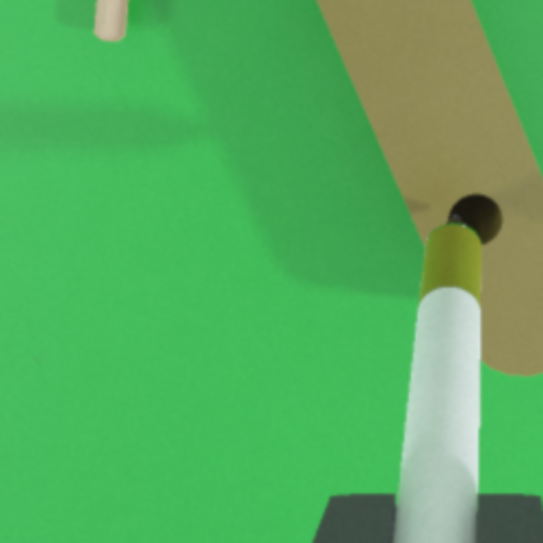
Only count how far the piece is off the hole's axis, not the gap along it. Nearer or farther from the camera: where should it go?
farther

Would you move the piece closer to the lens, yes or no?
No

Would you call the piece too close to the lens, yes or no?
Yes

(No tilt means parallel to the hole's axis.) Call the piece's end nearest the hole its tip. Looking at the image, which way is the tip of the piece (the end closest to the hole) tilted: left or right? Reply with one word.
right

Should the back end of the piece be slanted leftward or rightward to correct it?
It should be slanted rightward.

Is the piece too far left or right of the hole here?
left

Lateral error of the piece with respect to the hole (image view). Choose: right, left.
Left

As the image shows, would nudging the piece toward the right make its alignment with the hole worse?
No

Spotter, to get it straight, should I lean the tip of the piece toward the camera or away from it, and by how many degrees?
Away from the camera, 7.4°

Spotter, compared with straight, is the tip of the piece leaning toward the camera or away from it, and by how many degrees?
Toward the camera, 7.4°

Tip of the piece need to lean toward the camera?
No
